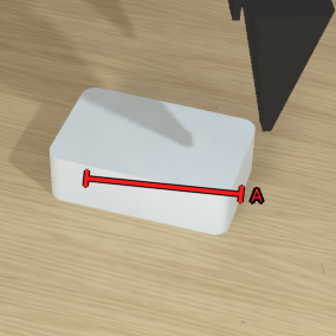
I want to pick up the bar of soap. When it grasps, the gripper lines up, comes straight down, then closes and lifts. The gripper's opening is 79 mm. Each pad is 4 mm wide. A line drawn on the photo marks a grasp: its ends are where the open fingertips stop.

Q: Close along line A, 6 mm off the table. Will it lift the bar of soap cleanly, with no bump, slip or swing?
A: No.
